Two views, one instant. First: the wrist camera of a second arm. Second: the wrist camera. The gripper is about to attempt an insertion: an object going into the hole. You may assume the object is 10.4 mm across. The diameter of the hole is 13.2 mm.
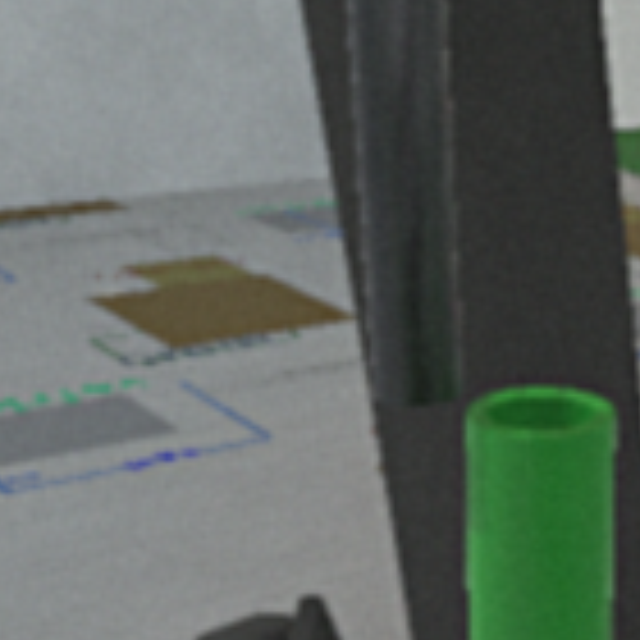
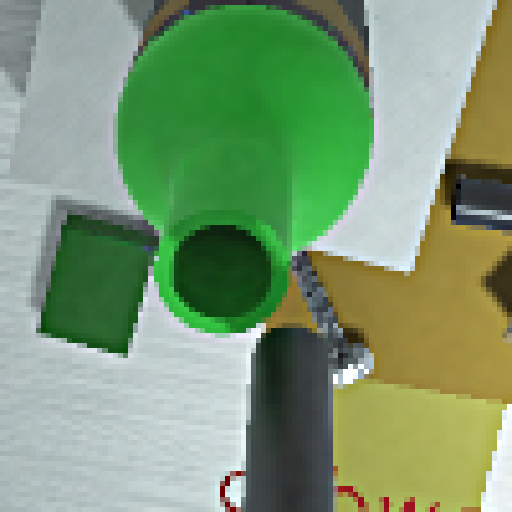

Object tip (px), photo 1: (418, 393)
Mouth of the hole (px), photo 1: (541, 412)
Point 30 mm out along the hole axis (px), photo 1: (540, 164)
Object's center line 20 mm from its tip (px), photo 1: (409, 228)
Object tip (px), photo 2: (291, 360)
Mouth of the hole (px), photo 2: (221, 272)
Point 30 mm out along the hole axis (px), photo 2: (206, 370)
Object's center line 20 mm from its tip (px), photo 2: (289, 433)
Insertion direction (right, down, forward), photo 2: [0.11, -0.41, 0.90]
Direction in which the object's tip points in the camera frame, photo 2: [0.09, -0.44, 0.89]
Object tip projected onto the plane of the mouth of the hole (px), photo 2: (291, 355)
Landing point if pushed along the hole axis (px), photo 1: (418, 406)
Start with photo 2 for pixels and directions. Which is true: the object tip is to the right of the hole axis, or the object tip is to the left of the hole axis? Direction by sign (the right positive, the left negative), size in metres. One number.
0.0101
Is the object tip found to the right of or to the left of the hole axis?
Right
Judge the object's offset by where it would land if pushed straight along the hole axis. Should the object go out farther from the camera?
No
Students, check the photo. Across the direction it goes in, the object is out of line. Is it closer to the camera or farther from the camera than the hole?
Farther
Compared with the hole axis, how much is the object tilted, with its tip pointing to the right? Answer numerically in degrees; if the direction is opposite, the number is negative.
-1
